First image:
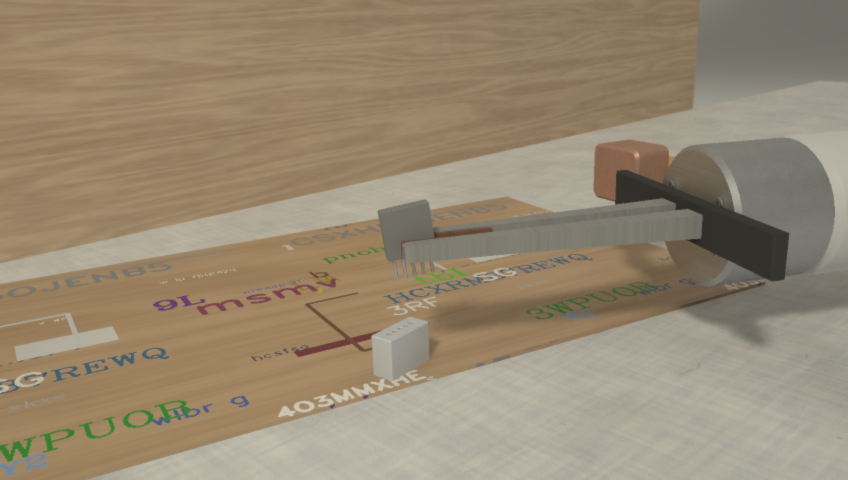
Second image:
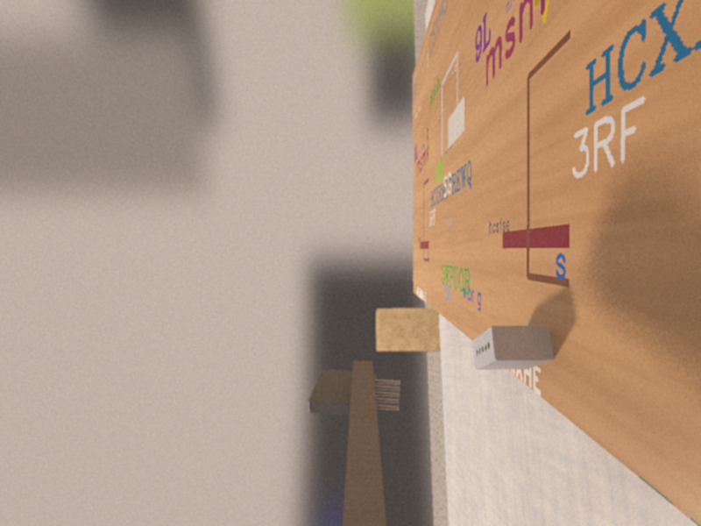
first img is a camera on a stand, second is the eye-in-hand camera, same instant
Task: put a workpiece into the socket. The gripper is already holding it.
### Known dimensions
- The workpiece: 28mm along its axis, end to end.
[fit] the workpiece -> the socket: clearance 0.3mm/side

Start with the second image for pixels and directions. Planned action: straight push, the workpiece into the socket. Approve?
Not yet. Tilt the workpiece's tail end 3° toward the bottom of the picture and 7° toward the viewer, pivoting on its tip. Twist it 37° anticlockwise, as seen from its tail end. Shift the workpiece 14.1 mm toward the top of the picture and 4.4 mm toward the viewer. Then push it straight in.
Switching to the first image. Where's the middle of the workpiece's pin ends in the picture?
(415, 275)
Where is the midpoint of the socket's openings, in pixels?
(400, 328)
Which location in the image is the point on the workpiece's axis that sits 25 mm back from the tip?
(404, 213)
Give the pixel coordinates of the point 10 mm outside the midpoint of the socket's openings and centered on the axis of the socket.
(399, 305)
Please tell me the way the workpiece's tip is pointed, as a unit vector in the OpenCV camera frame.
[0.16, 0.93, 0.33]
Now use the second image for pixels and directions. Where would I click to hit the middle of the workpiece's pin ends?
(399, 394)
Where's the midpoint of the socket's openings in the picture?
(482, 349)
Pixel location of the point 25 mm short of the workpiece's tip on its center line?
(323, 390)
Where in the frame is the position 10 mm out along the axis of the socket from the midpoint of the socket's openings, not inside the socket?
(451, 349)
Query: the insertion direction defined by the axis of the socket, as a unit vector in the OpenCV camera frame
[1.00, -0.01, -0.01]
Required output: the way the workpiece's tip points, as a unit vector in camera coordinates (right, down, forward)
[0.99, 0.01, -0.15]
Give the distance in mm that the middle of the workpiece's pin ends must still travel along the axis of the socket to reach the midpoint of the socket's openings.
26.6 mm
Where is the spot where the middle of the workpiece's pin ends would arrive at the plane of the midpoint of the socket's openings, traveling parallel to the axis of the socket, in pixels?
(482, 394)
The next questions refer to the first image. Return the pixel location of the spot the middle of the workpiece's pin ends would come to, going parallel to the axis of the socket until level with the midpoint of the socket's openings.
(417, 341)
